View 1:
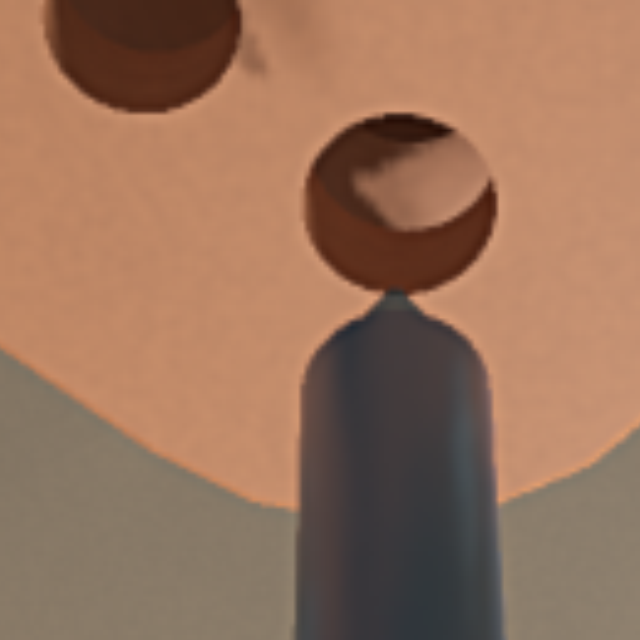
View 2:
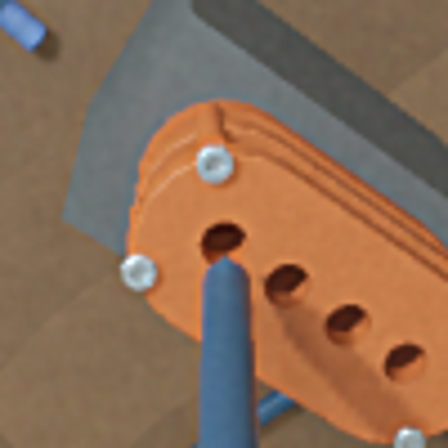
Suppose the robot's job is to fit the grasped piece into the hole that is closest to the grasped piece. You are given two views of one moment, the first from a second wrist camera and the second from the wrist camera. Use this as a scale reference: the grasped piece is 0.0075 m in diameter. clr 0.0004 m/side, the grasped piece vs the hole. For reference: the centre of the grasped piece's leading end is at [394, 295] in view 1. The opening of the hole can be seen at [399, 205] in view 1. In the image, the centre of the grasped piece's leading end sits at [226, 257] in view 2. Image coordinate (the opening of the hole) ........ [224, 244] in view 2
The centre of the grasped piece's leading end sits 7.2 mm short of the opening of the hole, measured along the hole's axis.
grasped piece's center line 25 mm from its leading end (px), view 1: [398, 577]
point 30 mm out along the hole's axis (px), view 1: [374, 550]
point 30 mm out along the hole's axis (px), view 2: [233, 319]
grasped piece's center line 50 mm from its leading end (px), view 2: [228, 416]
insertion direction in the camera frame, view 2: [-0.01, -0.55, 0.84]
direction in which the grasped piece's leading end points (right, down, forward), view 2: [0.03, -0.57, 0.82]
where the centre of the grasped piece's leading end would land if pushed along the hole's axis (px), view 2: [224, 241]
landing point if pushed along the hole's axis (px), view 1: [399, 220]
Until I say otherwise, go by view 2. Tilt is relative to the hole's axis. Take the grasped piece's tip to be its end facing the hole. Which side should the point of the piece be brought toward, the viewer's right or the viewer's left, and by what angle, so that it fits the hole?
The viewer's left, 2.3°
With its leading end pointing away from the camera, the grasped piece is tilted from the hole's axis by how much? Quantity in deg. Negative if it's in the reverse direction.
-1.6
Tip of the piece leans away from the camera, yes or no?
No
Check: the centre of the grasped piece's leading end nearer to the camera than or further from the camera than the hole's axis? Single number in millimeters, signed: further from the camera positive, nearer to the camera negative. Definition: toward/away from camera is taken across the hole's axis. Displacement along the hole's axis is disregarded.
-0.7
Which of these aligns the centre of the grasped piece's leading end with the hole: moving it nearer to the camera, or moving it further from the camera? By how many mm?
further, 0.7 mm
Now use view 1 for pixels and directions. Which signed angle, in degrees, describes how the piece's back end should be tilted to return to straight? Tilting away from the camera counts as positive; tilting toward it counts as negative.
+1.9°
